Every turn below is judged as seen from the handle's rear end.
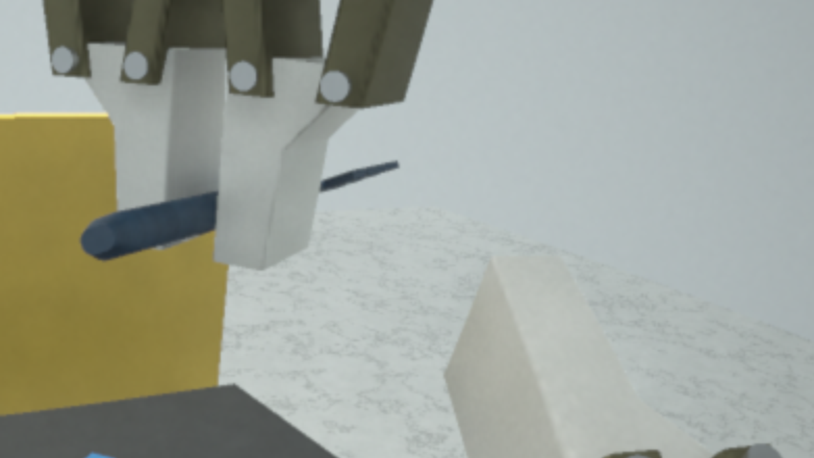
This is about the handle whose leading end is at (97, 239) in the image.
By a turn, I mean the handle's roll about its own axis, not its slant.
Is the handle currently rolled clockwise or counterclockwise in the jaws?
clockwise
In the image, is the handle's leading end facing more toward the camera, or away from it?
toward
